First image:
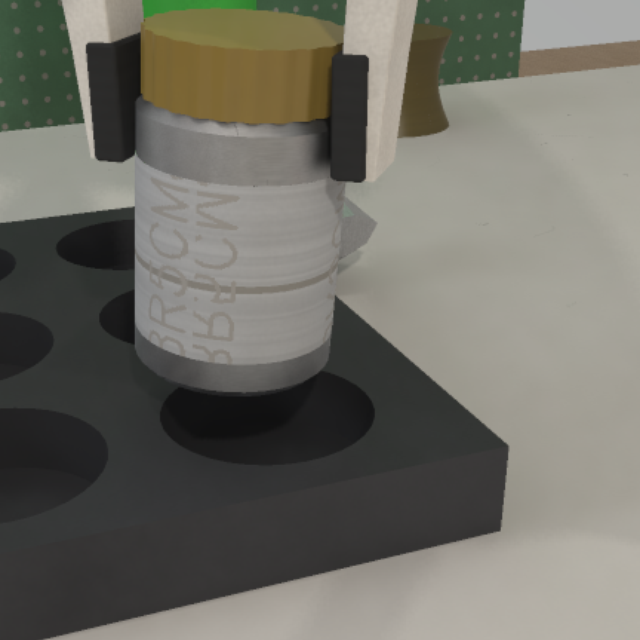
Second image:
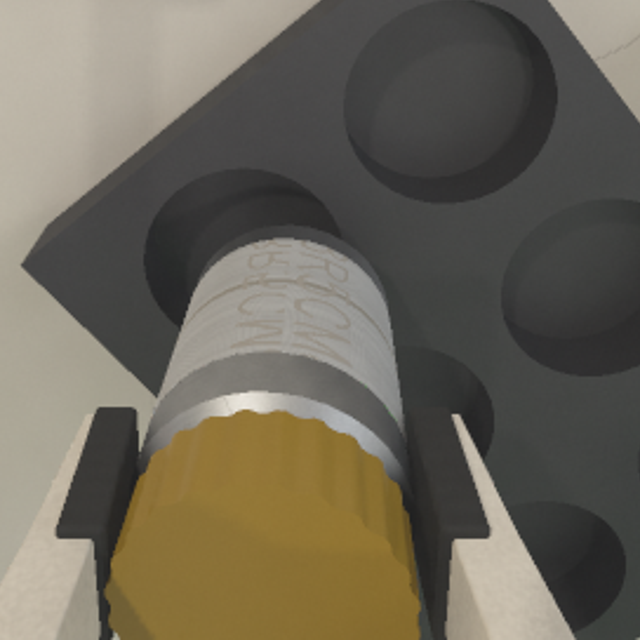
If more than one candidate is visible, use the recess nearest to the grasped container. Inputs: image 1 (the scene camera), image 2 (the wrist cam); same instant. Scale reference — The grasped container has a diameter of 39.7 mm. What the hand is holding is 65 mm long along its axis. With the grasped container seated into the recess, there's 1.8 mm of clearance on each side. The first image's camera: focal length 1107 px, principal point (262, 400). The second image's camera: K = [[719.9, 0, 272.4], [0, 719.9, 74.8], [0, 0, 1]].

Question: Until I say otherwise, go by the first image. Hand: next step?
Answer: Swing the grasped container's tail end 4.1 deg to the left, pivoting on its leading end. Move the grasped container 6.9 mm to the right and 9.0 mm nearer to the camera. Then guide it straight in.
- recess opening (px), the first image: (267, 410)
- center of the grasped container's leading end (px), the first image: (232, 354)
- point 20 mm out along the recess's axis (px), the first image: (265, 318)
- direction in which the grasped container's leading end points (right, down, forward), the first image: [-0.06, 0.87, 0.48]
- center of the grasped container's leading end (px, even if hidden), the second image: (290, 309)
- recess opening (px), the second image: (244, 262)
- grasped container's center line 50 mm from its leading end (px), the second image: (270, 512)
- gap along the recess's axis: 8.3 mm
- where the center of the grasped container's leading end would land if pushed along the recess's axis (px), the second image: (289, 287)
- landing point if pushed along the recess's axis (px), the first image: (233, 391)
